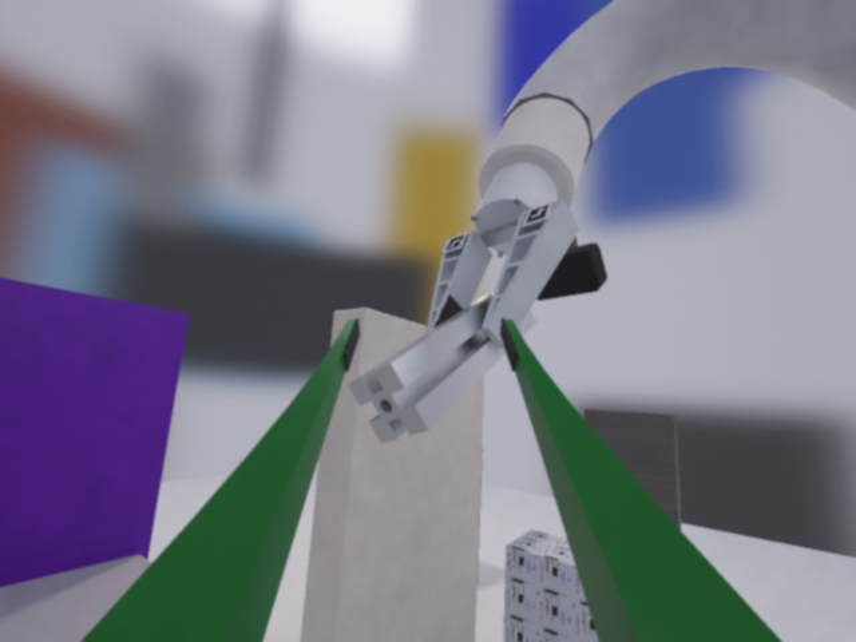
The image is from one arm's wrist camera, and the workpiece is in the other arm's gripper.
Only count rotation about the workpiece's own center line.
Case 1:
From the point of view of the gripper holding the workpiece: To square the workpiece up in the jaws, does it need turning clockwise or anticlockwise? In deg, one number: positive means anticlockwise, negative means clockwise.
13
